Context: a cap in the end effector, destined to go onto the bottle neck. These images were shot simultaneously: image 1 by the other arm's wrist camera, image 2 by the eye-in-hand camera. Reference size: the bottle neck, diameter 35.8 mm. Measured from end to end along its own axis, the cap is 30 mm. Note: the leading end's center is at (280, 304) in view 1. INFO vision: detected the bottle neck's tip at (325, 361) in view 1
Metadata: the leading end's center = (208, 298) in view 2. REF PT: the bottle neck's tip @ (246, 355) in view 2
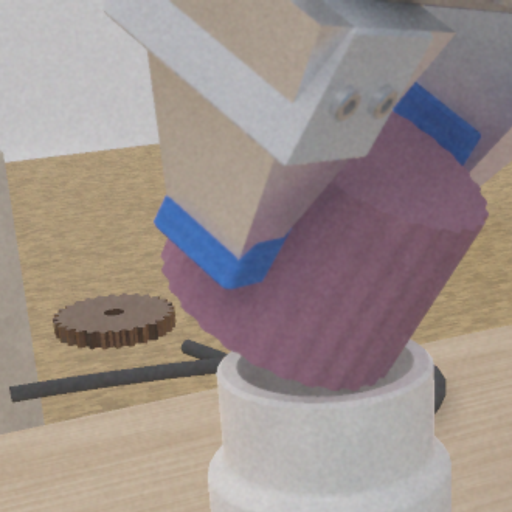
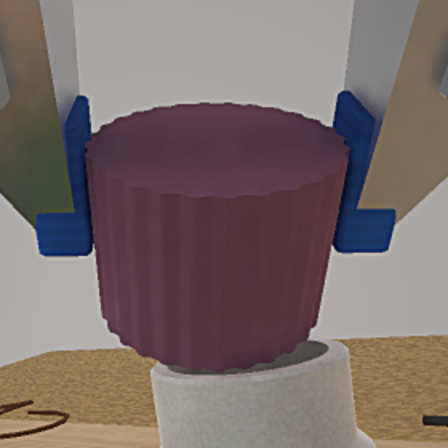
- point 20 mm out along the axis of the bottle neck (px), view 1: (320, 243)
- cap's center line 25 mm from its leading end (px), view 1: (353, 175)
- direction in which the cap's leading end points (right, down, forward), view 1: [-0.47, 0.72, 0.51]
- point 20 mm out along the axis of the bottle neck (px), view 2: (232, 246)
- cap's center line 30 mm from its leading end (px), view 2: (214, 142)
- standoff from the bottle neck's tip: 10.8 mm
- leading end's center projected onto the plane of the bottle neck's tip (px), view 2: (215, 354)
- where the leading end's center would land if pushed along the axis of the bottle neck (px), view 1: (283, 367)
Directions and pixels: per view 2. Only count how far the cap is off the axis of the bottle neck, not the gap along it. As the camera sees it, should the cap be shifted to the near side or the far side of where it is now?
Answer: the near side
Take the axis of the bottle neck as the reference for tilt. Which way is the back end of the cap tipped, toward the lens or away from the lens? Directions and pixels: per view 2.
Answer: Toward the lens
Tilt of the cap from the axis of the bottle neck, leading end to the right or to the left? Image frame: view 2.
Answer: left
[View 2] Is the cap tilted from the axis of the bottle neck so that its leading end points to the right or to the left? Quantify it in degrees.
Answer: left, 8.9 deg
